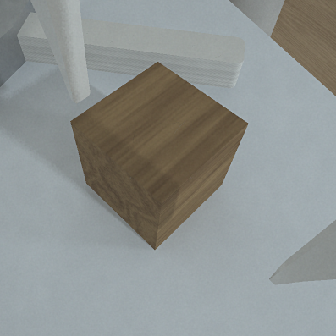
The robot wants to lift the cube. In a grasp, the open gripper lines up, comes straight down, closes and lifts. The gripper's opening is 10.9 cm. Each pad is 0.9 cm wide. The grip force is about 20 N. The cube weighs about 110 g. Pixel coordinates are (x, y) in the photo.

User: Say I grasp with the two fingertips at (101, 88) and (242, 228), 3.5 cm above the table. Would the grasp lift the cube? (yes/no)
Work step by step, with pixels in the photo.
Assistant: Way in: clear.
The fingers overlap it by 2.2 cm from their tips.
Width at the pads: 5.8 cm
Once gripped, the pads press on it about 5° from head-on.
Weight: about 110 g
Center of mass: (156, 157), 0.3 cm horizontally from the middle of where it's gripped
The pads can hold that.
Answer: yes
